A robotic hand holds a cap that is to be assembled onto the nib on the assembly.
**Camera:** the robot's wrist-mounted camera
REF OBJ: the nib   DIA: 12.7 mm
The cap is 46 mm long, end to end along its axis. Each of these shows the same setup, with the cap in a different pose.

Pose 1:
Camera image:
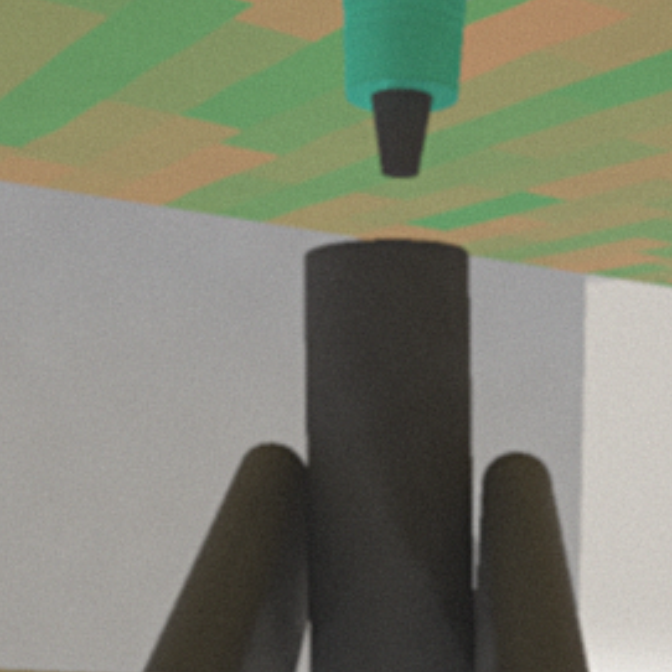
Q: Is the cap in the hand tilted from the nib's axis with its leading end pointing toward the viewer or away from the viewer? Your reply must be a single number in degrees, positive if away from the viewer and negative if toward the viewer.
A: -0.4

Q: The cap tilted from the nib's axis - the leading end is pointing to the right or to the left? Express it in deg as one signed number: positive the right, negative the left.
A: -2.2

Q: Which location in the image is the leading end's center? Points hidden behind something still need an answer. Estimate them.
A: (386, 253)

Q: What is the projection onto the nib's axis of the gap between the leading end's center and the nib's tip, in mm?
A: 8.3

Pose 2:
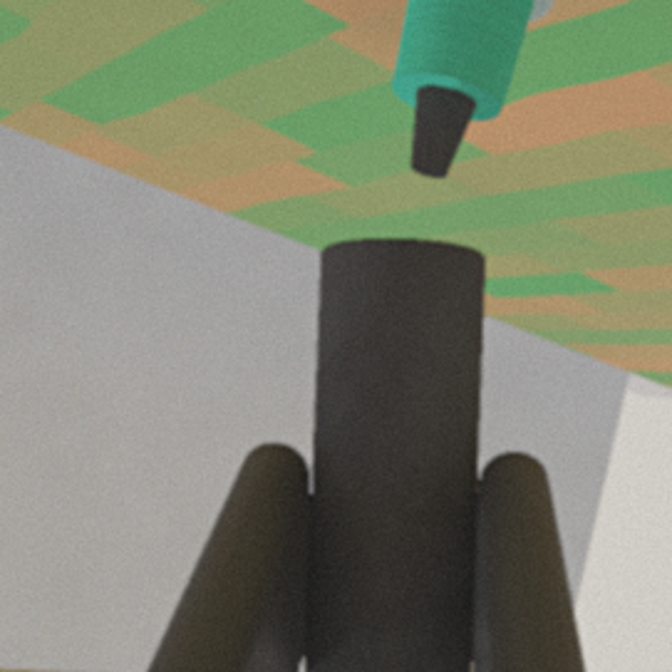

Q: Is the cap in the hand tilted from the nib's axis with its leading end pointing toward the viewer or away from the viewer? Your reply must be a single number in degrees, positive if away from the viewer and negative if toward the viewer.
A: -2.4

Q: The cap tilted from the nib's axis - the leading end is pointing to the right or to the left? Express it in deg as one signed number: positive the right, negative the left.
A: -11.7

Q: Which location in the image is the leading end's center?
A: (403, 253)

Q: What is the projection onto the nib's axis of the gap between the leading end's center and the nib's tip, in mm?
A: 8.8

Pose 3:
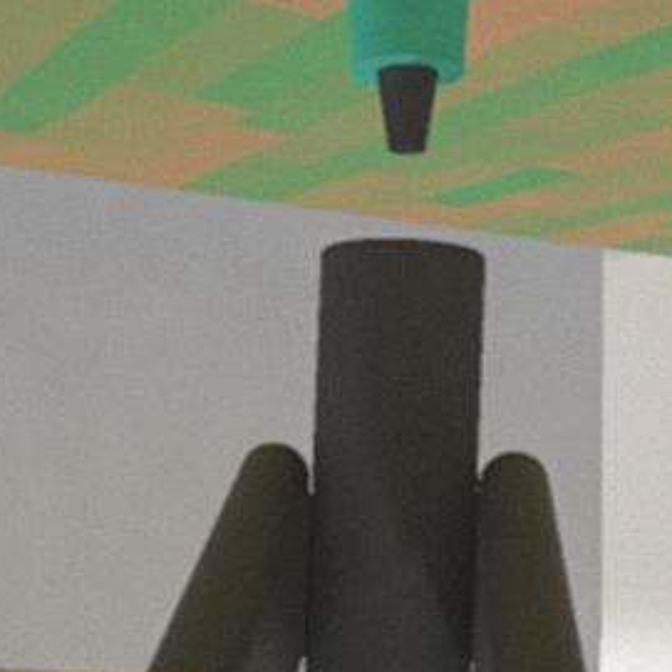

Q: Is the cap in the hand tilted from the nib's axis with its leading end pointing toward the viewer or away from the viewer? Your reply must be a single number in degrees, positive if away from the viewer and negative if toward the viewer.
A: 1.2

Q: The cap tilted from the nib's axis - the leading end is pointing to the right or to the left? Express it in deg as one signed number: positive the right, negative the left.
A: 1.9

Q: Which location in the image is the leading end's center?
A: (403, 253)

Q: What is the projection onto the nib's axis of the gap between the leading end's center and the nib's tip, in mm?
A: 10.3

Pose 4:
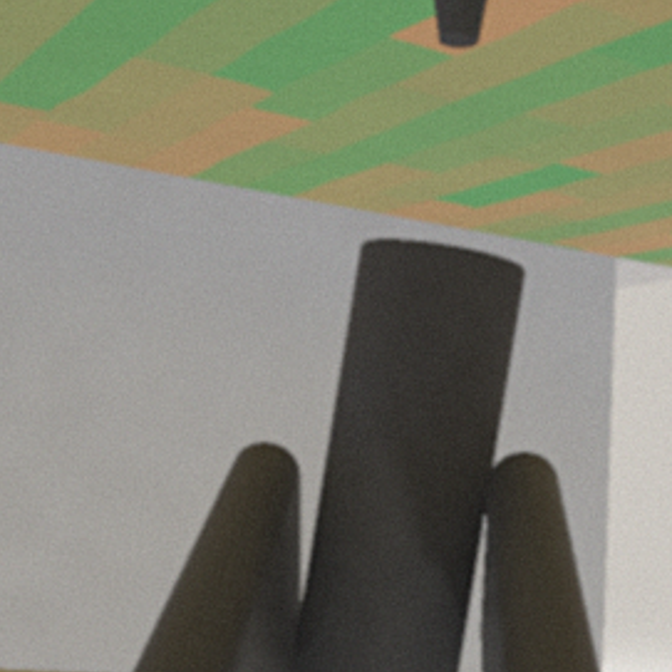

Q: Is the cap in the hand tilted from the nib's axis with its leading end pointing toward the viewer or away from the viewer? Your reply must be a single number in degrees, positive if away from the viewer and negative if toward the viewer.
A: -1.8

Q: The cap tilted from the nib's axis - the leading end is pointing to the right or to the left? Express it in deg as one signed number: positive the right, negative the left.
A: 7.3

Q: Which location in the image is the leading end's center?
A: (443, 256)

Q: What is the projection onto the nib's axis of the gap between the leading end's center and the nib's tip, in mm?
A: 19.1

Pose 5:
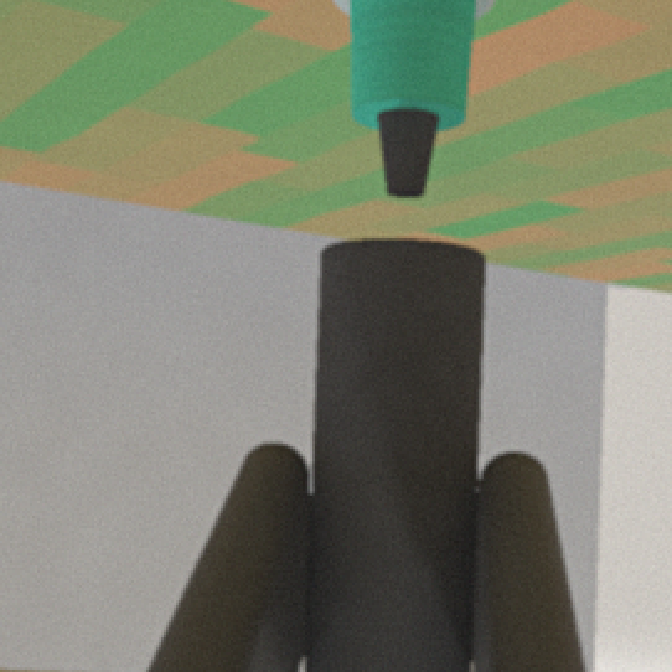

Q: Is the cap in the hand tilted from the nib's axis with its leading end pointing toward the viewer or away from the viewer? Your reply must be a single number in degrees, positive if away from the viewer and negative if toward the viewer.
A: 0.0

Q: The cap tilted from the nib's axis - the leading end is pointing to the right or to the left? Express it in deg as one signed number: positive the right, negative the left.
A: 0.0

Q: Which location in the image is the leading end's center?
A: (403, 253)

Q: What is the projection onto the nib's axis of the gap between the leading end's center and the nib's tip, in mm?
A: 6.0

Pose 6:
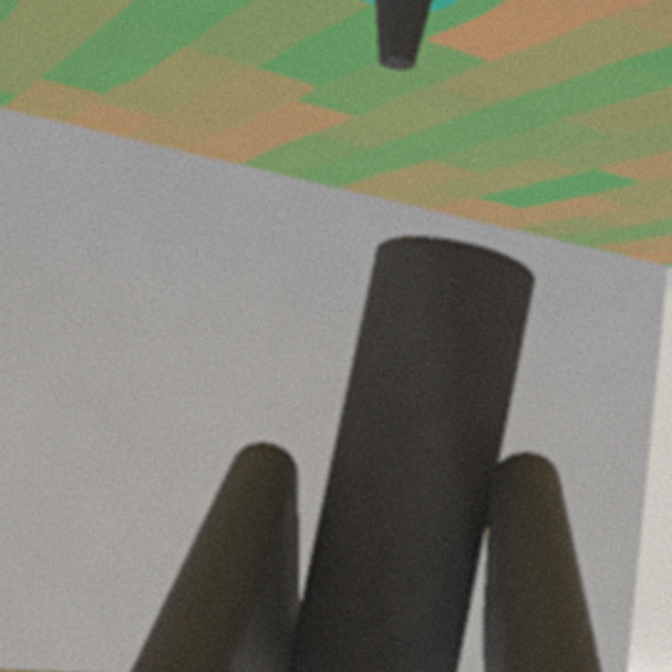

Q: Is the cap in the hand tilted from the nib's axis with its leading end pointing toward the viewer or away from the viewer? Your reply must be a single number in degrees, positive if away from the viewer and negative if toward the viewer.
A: 5.8

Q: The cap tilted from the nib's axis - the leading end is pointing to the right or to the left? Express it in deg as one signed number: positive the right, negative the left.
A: 5.8

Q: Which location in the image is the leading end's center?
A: (455, 263)

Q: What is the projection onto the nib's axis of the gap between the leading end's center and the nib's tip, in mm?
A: 20.3
